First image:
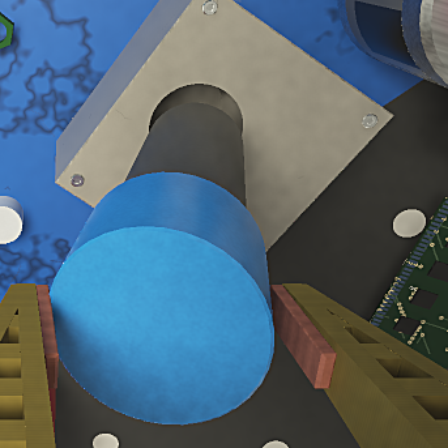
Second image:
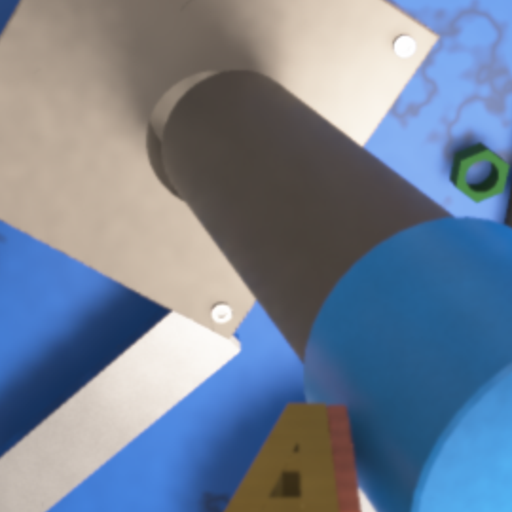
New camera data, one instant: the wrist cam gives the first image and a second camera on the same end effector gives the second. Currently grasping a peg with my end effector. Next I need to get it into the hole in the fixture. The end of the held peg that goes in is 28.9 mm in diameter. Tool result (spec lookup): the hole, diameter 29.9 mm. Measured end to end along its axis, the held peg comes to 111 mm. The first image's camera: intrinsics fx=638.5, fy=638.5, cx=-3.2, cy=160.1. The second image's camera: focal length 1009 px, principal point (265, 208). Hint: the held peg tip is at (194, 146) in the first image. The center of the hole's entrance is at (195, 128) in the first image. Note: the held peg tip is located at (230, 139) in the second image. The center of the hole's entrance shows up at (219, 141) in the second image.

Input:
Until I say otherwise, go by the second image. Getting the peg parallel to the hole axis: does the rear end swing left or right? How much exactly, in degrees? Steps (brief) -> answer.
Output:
Leading end at (230, 139)
50 mm back along its center line: (330, 240)
If it were straight, that would be at (252, 237)
The difference has a component of 76.6 px right
At about 6.6 px/mm, that's 76.6 / 6.6 = 11.6 mm
Its rear end leans asin(11.6 / 50) = 13° that way, so its leading end points left
Answer: Left, 13°

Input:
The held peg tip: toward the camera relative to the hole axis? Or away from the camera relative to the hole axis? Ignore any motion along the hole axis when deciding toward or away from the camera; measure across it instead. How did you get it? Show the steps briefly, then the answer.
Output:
The second image: leading end at (230, 139), hole at (219, 141)
The first image: leading end at (194, 146), hole at (195, 128)
Let g be the gap along the axis, d the offset away from the second image's camera, and s the offset to the right in the second image
s ≈ 2.3 mm
In the second image it looks -0.1 mm out along the axis: 0.3 g + 0.95 d - 0.02 s = -0.1
In the first image it looks 4.5 mm out along the axis: 0.34 g - 0.84 d - 0.43 s = 4.5
Solving: g = 9.0 mm, d = -2.9 mm
Answer: Toward

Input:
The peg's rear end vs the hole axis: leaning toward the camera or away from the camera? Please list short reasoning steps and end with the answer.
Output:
Leading end at (230, 139)
50 mm back along its center line: (330, 240)
If it were straight, that would be at (252, 237)
The difference has a component of 23.0 px away from the camera
At about 6.05 px/mm, that's 23.0 / 6.05 = 3.8 mm
Its rear end leans asin(3.8 / 50) = 4° that way, so its leading end points toward the camera
Answer: Away

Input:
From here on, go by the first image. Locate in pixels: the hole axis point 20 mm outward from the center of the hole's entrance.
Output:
(208, 147)

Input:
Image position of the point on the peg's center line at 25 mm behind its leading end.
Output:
(189, 169)

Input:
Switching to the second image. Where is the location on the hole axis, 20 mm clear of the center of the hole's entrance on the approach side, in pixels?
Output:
(225, 173)

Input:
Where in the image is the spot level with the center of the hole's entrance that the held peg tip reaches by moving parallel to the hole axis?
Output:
(227, 126)

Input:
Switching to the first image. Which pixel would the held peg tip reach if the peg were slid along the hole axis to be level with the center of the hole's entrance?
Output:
(189, 138)
